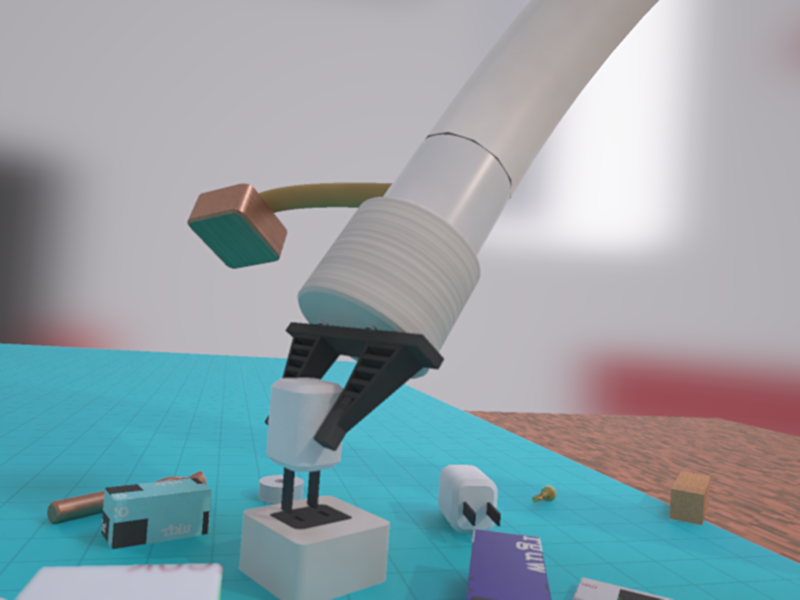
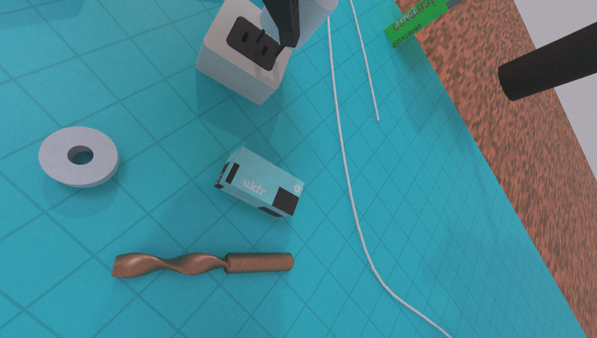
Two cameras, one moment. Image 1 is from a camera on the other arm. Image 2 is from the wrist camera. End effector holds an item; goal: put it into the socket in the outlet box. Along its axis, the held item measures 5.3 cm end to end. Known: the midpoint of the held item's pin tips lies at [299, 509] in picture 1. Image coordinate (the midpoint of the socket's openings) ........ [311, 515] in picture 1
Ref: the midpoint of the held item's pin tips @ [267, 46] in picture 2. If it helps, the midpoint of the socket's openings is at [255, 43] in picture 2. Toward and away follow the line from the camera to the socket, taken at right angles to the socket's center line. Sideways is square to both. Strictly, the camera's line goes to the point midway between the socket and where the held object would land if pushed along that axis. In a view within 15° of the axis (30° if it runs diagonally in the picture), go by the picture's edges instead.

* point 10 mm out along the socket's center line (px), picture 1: [313, 492]
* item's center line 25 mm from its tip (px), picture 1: [303, 448]
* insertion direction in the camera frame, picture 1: [-0.07, 1.00, -0.03]
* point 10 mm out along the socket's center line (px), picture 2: [262, 33]
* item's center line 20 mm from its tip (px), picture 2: [284, 23]
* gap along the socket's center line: 3.9 mm
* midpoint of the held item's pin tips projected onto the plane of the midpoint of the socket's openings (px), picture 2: [265, 50]
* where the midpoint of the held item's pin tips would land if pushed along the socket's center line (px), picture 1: [298, 518]

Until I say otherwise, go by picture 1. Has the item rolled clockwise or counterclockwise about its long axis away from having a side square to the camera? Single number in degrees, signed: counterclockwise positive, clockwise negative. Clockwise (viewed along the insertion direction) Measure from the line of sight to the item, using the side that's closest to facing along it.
35

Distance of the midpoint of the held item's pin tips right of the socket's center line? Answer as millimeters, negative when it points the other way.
-5.1

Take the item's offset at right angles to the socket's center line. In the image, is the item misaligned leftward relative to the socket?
Yes

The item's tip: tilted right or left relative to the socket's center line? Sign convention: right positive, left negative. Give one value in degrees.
0

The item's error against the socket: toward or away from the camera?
Toward

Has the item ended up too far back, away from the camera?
No

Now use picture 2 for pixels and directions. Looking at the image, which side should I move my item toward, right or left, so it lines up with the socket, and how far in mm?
Left, 6.4 mm

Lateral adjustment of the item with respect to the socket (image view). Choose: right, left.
Left
